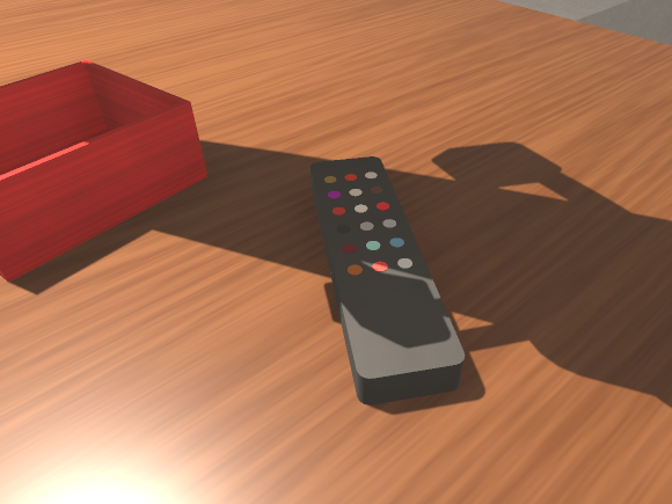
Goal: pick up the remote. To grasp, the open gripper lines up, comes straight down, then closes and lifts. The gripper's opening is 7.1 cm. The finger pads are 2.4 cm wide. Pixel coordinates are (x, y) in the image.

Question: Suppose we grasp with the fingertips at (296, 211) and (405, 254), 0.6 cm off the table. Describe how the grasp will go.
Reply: A finger hits the remote on the way in.
